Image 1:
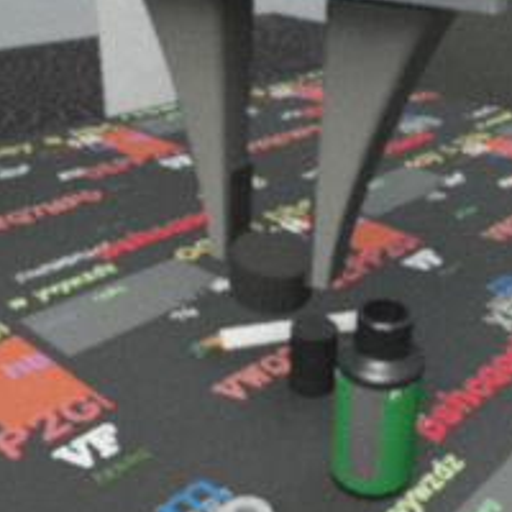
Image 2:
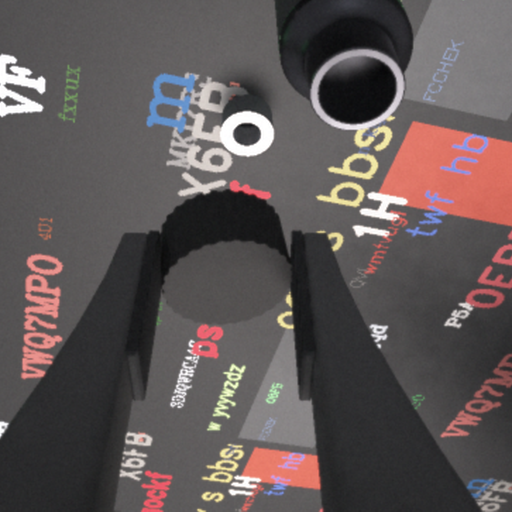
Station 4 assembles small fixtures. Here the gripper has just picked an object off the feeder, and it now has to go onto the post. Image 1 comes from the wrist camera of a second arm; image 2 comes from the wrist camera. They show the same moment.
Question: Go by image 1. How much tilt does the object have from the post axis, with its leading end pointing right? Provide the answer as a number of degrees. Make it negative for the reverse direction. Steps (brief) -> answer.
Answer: Leading end at (270, 288)
10 mm back along its center line: (273, 261)
If it were straight, that would be at (270, 259)
The difference has a component of 3.4 px right
At about 3.39 px/mm, that's 3.4 / 3.39 = 1.0 mm
Its rear end leans asin(1.0 / 10) = 6° that way, so its leading end points left
So: -6
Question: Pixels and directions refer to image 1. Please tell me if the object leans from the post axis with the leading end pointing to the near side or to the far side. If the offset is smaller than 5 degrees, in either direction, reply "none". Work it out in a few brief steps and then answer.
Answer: If it were straight, the object would be seen about 61° from end-on
It's seen about 53° from end-on
Its rear end leans 61 - 53 = 8° to the near side, so its leading end points to the far side
So: far side
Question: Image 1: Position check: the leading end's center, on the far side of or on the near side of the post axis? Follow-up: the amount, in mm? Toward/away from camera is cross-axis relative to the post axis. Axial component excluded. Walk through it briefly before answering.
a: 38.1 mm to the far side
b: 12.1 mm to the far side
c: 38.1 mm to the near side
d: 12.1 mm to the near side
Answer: Image 1: leading end at (270, 288), post at (385, 311)
Image 2: leading end at (220, 234), post at (357, 91)
Let g be the gap along the axis, d the offset away from image 1's camera, and s the offset to the right in image 1
s ≈ -36.2 mm
In image 1 it looks 3.6 mm out along the axis: 0.86 g + 0.51 d + 0.04 s = 3.6
In image 2 it looks 20.7 mm out along the axis: 0.53 g - 0.84 d - 0.1 s = 20.7
Solving: g = 13.0 mm, d = -12.1 mm
So: d
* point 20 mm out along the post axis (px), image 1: (390, 256)
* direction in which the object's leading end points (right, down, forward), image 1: [-0.15, 0.82, 0.55]
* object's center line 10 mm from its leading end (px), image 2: (226, 271)
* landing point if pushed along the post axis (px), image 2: (222, 193)
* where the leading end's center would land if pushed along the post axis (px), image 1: (270, 325)
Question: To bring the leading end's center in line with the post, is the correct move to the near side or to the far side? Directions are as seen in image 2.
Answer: near side
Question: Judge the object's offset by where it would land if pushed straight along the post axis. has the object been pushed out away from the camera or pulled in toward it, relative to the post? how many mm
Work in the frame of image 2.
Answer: pushed out away from the camera, 23.6 mm
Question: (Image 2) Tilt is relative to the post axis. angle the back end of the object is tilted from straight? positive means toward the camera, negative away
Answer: -5°
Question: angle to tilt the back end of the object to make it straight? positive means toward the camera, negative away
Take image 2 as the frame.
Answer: +5°
